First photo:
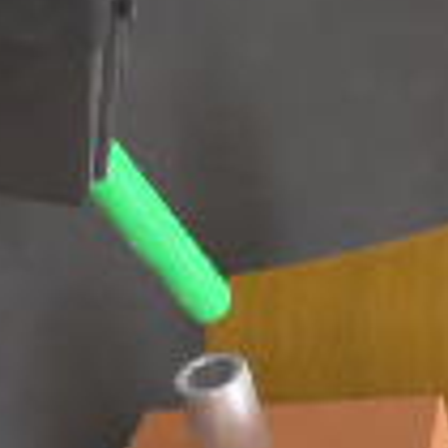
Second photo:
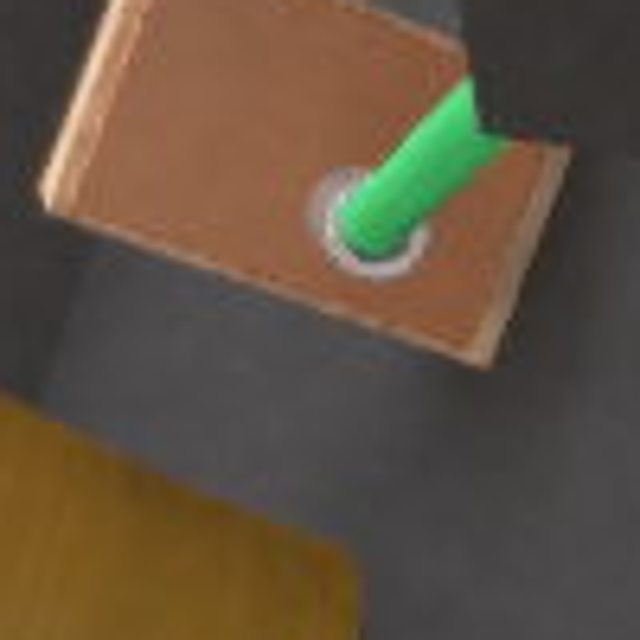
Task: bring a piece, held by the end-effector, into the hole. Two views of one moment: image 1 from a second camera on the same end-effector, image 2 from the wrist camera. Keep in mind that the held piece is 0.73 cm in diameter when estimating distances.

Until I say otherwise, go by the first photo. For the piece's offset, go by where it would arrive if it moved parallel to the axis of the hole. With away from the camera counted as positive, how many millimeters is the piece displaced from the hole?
-2.1 mm

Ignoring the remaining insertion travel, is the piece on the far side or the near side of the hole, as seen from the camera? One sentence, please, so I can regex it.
It is on the near side.

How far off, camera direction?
2.1 mm too close to the camera.

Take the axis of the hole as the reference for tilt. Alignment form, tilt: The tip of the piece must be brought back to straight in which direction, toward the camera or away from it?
The tip must be brought back 26° toward the camera.

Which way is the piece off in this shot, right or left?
It's off to the right.

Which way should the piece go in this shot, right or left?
It should go left.

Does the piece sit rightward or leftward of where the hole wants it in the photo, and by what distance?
Rightward, 3.7 mm

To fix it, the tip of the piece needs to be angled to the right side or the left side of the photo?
It needs to be angled to the left side.
